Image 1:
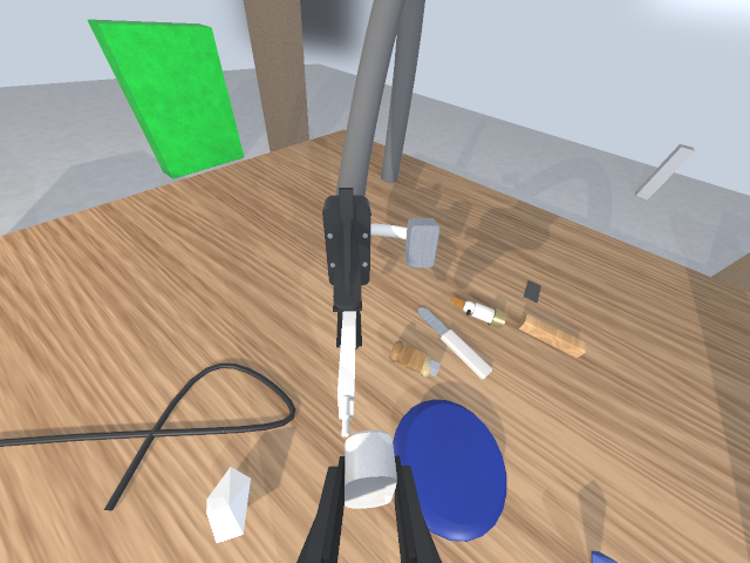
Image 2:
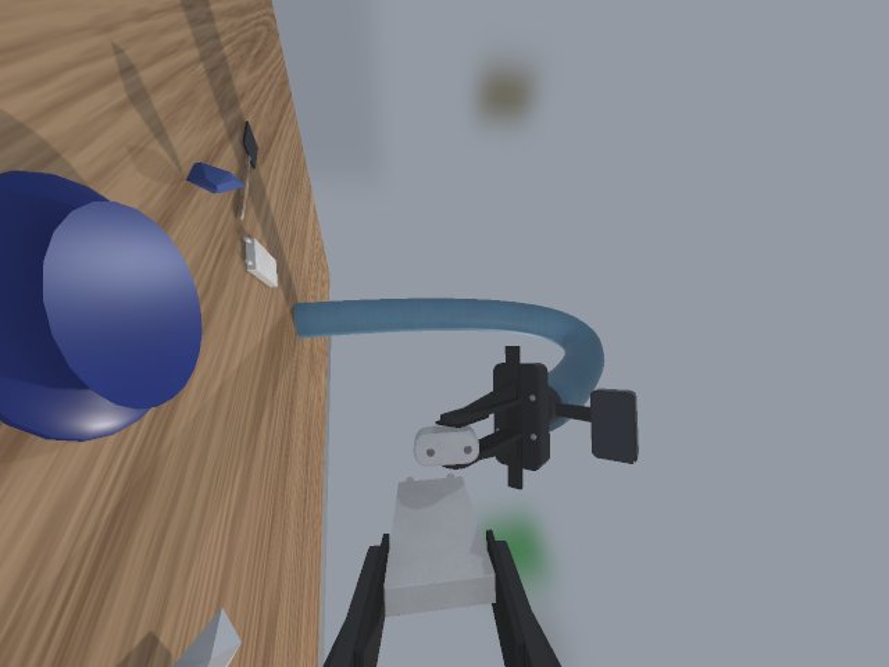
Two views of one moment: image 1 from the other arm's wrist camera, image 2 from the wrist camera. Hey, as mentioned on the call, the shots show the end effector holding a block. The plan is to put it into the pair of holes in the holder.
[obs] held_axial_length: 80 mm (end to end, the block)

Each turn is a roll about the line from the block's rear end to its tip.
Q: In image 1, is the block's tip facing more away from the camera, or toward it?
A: toward
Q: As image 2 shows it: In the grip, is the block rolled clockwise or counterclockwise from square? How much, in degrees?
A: 2 degrees counterclockwise
